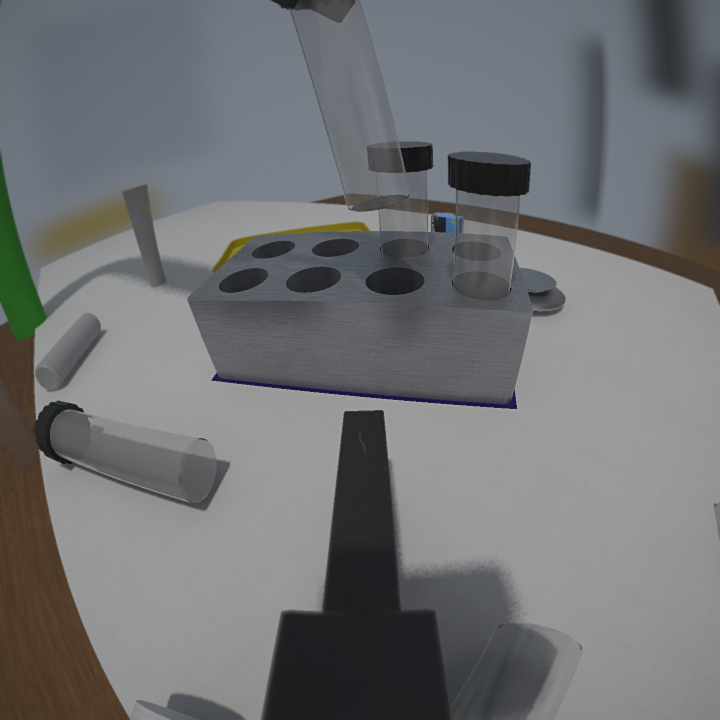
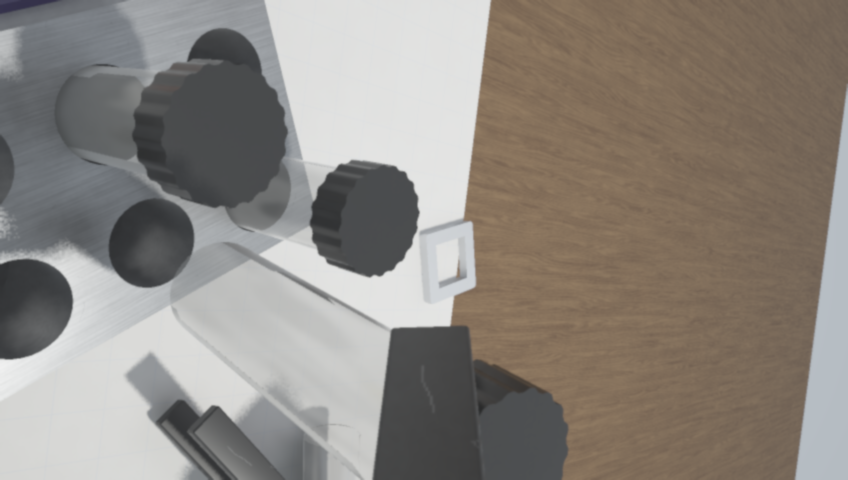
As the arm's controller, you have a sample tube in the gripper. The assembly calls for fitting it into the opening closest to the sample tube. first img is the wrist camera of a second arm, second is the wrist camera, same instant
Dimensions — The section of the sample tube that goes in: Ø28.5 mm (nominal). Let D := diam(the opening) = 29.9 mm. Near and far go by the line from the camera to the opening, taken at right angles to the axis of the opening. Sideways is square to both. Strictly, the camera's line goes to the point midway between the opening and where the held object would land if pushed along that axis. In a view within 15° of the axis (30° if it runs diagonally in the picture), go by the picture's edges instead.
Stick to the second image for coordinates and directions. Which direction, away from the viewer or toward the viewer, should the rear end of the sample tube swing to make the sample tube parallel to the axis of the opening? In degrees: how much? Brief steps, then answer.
If it were straight, the sample tube would be seen about 37° from end-on
It's seen about 31° from end-on
Its rear end leans 37 - 31 = 6° toward the viewer, so its tip points away from the viewer
So: Away, 6°
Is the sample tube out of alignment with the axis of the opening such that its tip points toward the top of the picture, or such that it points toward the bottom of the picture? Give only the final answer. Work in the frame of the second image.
Up
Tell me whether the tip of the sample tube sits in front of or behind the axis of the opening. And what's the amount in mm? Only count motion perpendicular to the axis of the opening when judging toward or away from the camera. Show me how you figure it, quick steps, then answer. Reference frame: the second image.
The second image: tip at (217, 289), opening at (153, 243)
The first image: tip at (379, 202), opening at (394, 280)
Let g be the gap along the axis, d the offset away from the second image's camera, and s the offset downward in the second image
s ≈ 5.7 mm
In the second image it looks 20.8 mm out along the axis: 0.52 g + 0.85 d - 0.02 s = 20.8
In the first image it looks 35.5 mm out along the axis: 0.89 g - 0.38 d - 0.26 s = 35.5
Solving: g = 41.3 mm, d = -0.6 mm
So: In front, 0.6 mm
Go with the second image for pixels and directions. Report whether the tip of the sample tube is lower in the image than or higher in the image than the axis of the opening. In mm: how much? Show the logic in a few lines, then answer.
Tip at (217, 289), opening at (153, 243)
Gap along the axis ≈ 41.4 mm
Pushed straight in, it lands at (144, 258)
Its miss has a component of 17.8 px toward the bottom of the picture
Scale that way ≈ 3.12 px/mm
Offset = 17.8 / 3.12 = 5.7 mm
So: Lower, 5.7 mm
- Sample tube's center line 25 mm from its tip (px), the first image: (366, 149)
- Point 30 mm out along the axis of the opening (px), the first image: (392, 223)
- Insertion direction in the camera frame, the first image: [0.09, 0.77, 0.64]
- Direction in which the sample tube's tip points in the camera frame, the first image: [0.24, 0.78, 0.58]
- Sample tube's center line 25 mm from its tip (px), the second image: (258, 317)
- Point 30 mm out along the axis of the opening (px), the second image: (205, 263)
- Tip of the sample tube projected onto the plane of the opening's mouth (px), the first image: (384, 283)
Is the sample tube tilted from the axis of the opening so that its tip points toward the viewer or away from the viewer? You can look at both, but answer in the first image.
Toward
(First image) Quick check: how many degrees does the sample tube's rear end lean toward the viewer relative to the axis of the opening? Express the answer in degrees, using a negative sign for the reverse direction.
-2
